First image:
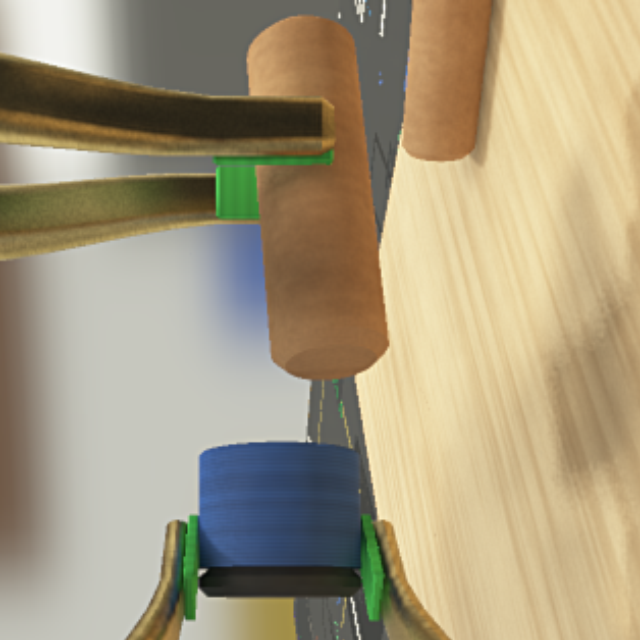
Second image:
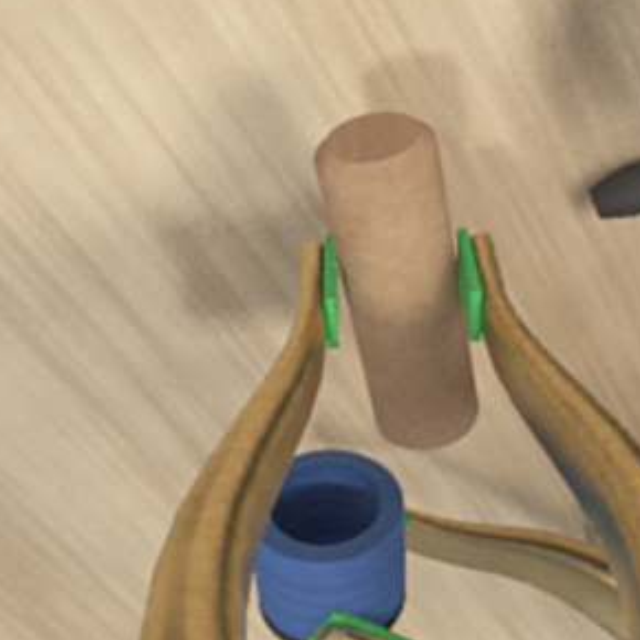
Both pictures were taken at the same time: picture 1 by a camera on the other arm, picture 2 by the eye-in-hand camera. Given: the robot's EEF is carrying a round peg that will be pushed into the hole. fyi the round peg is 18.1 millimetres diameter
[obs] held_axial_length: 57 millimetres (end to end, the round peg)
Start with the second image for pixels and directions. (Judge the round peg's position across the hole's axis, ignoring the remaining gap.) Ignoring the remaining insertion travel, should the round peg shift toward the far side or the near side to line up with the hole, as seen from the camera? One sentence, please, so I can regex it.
It should shift toward the near side.
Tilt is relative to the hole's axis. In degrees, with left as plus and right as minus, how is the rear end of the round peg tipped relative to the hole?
+7.9°
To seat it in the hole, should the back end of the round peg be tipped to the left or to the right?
right
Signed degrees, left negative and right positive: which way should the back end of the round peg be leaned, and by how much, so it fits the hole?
+7.9°
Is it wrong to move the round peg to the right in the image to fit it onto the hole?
Yes
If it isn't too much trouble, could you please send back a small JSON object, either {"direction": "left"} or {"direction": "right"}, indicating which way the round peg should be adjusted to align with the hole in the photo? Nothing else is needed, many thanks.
{"direction": "left"}
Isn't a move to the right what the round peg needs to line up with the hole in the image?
No
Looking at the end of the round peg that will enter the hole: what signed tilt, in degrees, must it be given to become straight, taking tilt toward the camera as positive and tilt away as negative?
4.0°
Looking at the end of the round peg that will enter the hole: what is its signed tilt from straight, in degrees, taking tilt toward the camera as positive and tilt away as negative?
-4.0°
